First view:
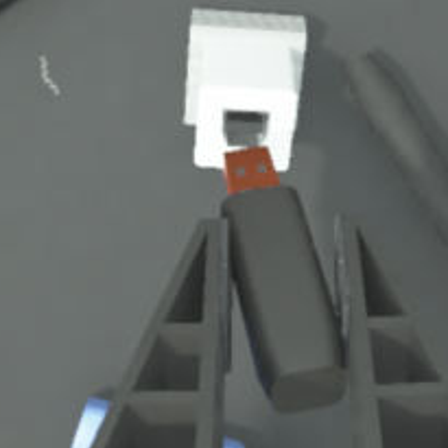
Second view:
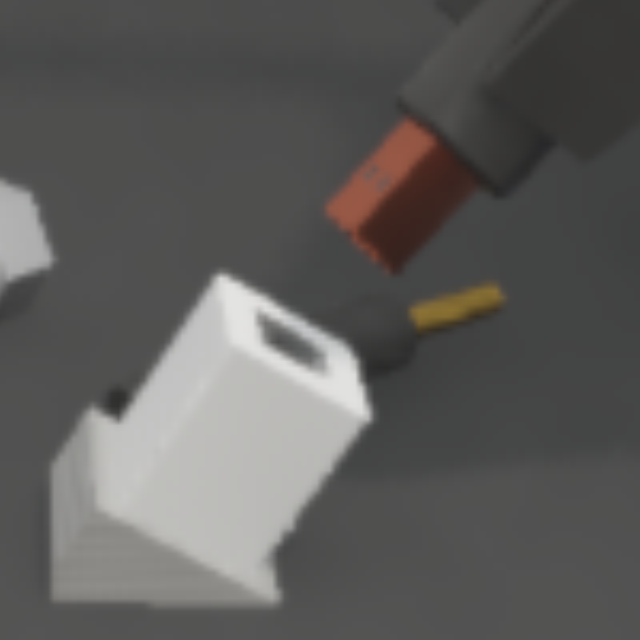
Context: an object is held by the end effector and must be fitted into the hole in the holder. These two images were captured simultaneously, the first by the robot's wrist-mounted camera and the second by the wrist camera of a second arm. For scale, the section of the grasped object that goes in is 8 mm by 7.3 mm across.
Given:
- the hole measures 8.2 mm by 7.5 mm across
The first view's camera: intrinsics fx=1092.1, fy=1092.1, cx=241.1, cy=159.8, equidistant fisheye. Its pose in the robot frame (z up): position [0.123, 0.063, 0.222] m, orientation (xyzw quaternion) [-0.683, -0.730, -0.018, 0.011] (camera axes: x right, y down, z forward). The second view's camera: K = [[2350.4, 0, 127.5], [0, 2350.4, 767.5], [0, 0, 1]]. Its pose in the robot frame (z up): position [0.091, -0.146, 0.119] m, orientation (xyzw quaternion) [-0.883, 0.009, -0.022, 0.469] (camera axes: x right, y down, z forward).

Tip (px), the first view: (245, 162)
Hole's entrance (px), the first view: (244, 129)
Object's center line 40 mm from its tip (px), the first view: (296, 346)
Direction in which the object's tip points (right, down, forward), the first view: [-0.19, -0.68, 0.71]
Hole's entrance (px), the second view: (292, 345)
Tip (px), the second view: (360, 246)
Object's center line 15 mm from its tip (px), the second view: (468, 128)
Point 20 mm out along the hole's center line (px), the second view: (408, 179)
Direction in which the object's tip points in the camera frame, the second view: [-0.67, 0.71, 0.21]
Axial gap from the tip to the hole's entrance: 12 mm
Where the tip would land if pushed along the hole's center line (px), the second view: (291, 344)
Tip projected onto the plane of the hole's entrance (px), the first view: (245, 128)

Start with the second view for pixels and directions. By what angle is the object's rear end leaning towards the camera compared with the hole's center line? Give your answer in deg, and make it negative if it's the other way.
-15

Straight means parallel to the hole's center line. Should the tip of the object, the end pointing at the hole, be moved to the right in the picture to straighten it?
Yes

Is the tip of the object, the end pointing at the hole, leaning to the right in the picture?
No

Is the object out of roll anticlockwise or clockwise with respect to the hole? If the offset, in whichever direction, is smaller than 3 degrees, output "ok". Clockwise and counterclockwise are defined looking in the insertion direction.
Anticlockwise

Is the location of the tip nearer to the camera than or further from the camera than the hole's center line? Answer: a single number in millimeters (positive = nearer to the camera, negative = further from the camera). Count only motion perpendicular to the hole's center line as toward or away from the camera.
0
